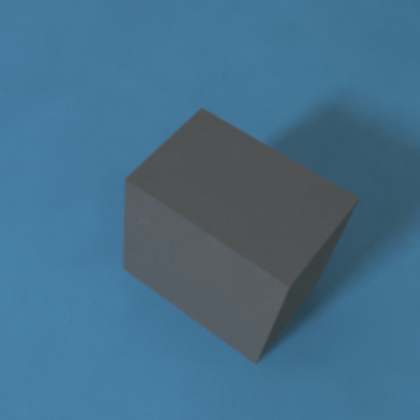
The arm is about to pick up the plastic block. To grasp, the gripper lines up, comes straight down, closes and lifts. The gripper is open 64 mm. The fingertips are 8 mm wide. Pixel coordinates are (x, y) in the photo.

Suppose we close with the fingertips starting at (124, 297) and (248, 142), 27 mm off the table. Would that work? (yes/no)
yes
